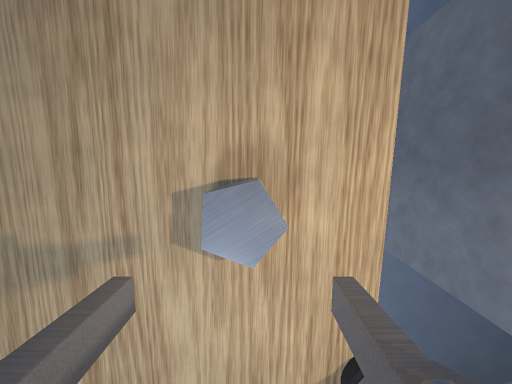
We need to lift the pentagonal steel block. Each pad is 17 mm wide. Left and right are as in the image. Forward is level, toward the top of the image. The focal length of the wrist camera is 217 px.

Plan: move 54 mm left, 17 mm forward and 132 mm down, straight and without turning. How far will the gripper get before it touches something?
About 110 mm

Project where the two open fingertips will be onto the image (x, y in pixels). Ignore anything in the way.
(152, 201) and (235, 201)

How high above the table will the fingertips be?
7 mm
